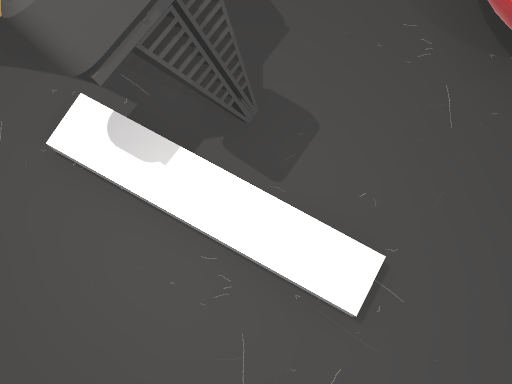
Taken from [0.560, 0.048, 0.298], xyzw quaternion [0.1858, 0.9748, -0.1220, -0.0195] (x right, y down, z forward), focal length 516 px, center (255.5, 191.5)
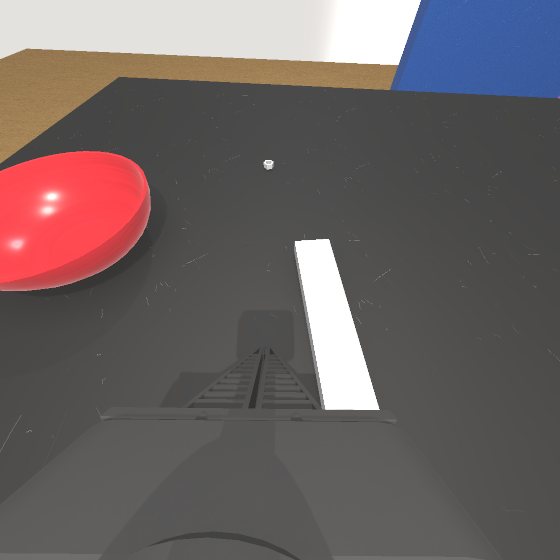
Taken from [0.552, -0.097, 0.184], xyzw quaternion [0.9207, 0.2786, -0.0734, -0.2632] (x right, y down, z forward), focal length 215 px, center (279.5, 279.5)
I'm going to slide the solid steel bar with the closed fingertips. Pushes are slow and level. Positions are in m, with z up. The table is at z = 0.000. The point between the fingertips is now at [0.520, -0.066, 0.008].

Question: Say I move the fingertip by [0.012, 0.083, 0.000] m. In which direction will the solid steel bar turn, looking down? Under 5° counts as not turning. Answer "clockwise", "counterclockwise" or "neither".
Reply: clockwise

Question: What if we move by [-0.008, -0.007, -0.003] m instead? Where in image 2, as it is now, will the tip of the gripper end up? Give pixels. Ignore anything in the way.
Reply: [252, 351]
